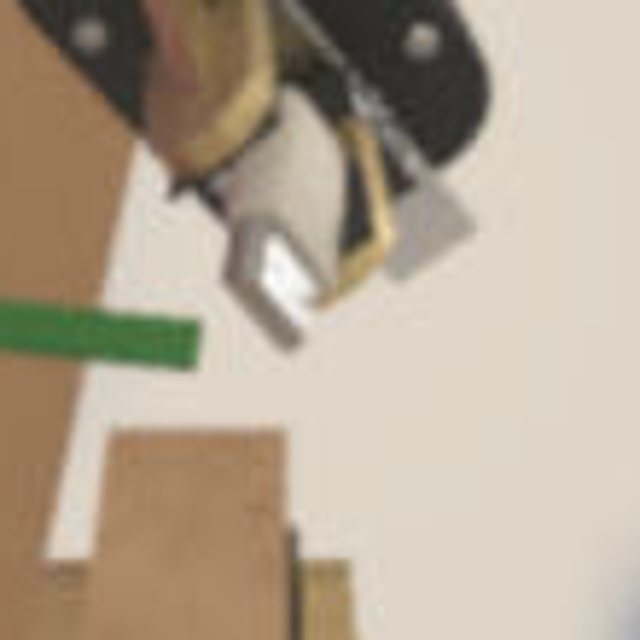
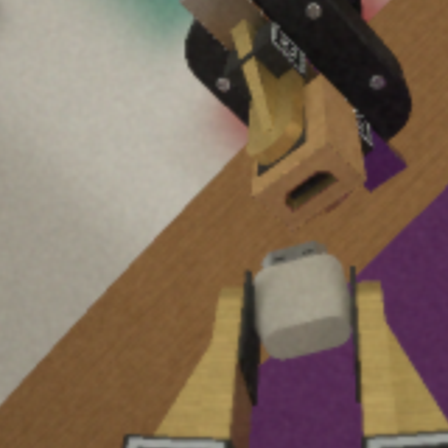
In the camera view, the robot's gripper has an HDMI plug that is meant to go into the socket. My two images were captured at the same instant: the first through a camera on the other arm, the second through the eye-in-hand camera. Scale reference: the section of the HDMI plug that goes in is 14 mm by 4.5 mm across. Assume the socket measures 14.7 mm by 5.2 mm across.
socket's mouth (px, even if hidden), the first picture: (205, 519)
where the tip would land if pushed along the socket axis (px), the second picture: (294, 175)
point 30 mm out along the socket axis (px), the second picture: (311, 270)

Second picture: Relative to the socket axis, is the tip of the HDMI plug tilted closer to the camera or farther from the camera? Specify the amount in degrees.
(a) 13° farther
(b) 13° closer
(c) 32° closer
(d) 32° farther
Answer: a

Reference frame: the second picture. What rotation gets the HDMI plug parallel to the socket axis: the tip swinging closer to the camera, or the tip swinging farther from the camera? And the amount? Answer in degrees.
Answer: 13° closer

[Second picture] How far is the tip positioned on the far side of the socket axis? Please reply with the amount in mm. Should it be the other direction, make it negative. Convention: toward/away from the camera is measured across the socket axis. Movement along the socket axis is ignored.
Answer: -4.5
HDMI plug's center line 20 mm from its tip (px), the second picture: (302, 306)

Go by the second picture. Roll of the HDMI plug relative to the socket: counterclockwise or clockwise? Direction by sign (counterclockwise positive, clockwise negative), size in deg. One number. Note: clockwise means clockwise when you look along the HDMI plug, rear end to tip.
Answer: -27

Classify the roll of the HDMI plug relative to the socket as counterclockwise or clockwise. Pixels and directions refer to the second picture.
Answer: clockwise
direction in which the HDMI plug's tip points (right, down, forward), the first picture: [-0.12, 0.74, -0.66]
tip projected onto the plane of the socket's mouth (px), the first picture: (266, 517)
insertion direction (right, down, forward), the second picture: [-0.05, -0.52, 0.85]
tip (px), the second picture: (294, 254)
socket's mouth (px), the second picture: (308, 189)
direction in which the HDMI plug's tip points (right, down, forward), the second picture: [-0.13, -0.31, 0.94]

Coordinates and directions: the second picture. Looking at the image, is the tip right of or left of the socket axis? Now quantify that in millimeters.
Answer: 3.6 mm left

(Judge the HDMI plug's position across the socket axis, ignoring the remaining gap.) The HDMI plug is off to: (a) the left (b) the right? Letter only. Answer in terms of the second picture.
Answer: a
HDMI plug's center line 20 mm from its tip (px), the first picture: (289, 188)
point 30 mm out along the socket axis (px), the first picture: (217, 317)
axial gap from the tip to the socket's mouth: 29.9 mm
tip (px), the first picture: (268, 316)

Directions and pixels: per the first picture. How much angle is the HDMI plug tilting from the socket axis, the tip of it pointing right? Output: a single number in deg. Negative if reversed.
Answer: -6

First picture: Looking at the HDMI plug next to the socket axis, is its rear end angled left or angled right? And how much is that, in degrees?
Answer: 6° right
